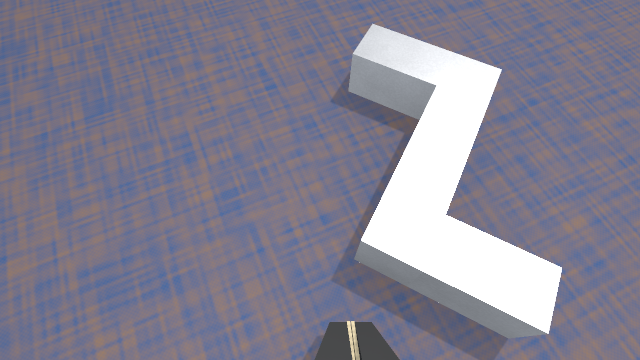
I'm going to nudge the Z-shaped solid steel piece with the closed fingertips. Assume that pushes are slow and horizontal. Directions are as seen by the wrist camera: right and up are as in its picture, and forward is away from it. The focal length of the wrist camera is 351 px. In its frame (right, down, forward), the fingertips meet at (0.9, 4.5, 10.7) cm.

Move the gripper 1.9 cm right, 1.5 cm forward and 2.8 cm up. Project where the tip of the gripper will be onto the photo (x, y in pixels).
(402, 229)

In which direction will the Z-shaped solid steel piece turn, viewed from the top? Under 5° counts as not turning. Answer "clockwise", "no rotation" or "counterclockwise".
no rotation

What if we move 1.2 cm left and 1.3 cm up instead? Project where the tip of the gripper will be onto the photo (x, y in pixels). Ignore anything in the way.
(311, 285)
